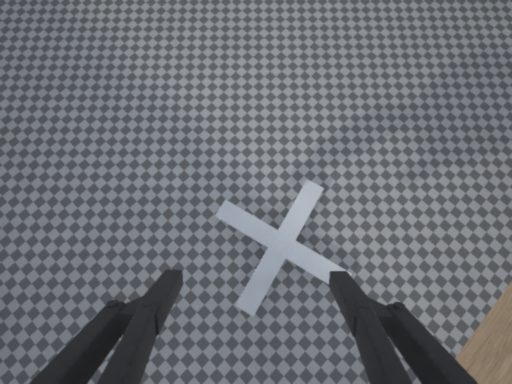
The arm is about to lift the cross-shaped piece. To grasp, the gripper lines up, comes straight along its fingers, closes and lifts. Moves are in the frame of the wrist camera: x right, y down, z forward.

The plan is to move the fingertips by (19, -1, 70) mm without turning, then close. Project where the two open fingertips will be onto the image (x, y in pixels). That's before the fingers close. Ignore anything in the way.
(229, 249) and (329, 250)

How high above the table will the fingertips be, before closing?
7 mm

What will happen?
It's held firmly, and lifts cleanly.

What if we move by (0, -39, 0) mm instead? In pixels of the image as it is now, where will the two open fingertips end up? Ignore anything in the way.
(182, 208) and (329, 209)

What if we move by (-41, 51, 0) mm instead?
(108, 368) and (255, 369)

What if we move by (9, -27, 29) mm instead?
(208, 224) and (331, 225)
